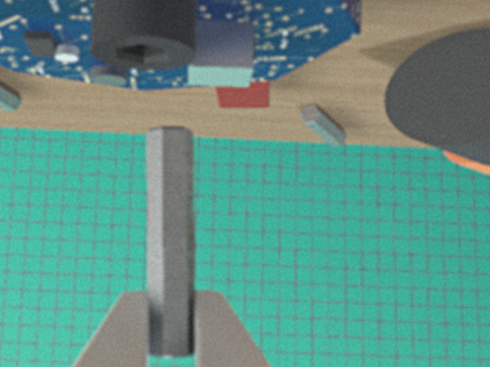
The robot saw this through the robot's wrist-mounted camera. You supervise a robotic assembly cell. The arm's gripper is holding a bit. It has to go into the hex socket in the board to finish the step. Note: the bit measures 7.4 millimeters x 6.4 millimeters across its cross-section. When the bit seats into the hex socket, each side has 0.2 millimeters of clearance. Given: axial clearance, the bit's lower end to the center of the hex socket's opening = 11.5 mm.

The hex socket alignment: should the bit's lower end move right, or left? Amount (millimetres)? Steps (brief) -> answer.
Tip at (170, 129), hex socket at (142, 54)
Gap along the axis ≈ 11.5 mm
Pushed straight in, it lands at (173, 58)
Its miss has a component of 30.3 px right
Scale that way ≈ 6.36 px/mm
Offset = 30.3 / 6.36 = 4.8 mm
So: Left, 4.8 mm
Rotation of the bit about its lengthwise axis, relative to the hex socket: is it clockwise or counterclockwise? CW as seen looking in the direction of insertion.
Counterclockwise
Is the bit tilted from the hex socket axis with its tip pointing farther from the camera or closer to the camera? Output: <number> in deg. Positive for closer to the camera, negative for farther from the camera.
4
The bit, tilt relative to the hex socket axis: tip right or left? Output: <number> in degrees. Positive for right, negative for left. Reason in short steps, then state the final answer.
Tip at (170, 129)
30 mm back along its center line: (171, 325)
If it were straight, that would be at (162, 325)
The difference has a component of 9.1 px right
At about 6.68 px/mm, that's 9.1 / 6.68 = 1.4 mm
Its rear end leans asin(1.4 / 30) = 3° that way, so its tip points left
So: -3
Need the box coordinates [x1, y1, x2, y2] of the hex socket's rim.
[120, 46, 164, 61]
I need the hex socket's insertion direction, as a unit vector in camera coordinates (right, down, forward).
[0.04, -0.98, 0.20]
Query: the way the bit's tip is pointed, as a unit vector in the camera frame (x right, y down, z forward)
[-0.01, -0.99, 0.14]
